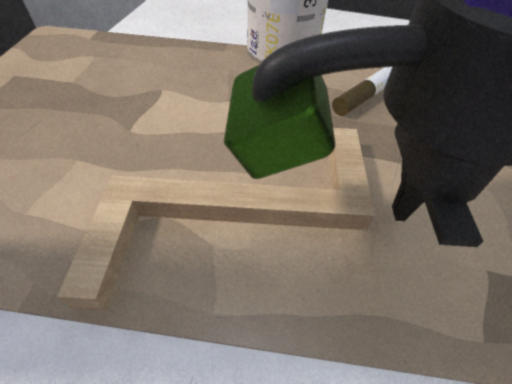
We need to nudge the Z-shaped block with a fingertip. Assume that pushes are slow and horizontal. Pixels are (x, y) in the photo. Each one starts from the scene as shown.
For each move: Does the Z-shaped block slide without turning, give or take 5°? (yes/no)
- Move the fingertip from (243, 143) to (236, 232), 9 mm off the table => yes
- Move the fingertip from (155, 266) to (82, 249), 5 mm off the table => no
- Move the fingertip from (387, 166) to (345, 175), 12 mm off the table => yes
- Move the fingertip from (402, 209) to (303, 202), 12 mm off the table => yes
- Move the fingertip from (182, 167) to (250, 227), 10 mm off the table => no
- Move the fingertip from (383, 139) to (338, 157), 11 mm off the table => yes
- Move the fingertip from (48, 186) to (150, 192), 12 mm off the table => yes
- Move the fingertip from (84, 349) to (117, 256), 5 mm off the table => no
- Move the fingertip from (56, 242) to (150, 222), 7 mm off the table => yes
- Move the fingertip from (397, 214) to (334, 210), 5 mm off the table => yes
